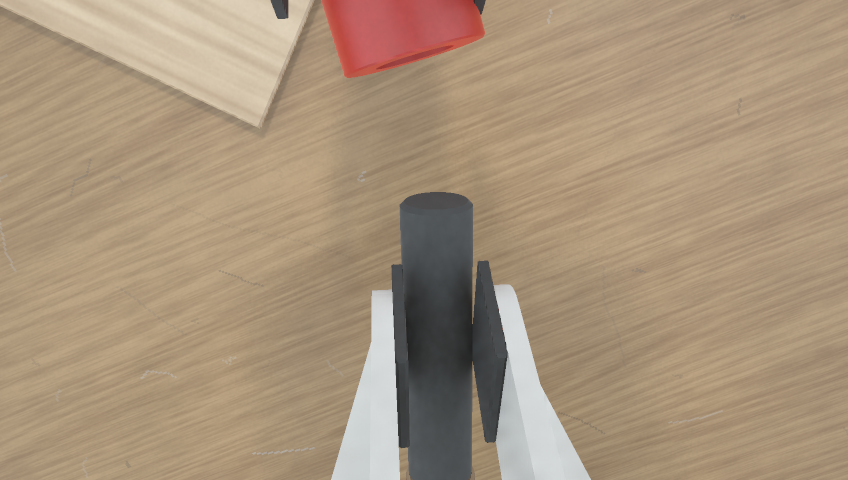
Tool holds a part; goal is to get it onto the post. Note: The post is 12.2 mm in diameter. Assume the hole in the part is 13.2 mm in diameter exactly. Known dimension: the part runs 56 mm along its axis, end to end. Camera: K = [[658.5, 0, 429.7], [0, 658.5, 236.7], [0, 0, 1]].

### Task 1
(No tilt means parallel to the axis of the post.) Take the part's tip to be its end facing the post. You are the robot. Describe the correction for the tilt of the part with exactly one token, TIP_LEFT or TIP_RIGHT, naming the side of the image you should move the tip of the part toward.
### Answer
TIP_LEFT

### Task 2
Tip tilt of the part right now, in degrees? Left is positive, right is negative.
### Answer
-15°

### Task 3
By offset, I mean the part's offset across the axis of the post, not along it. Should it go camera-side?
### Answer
Yes.

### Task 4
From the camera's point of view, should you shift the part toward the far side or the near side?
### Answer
The near side

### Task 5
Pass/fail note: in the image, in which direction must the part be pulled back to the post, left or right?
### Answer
Right

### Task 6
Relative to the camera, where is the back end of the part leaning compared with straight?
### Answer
Away from the camera

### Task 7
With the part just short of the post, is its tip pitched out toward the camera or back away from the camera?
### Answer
Out toward the camera
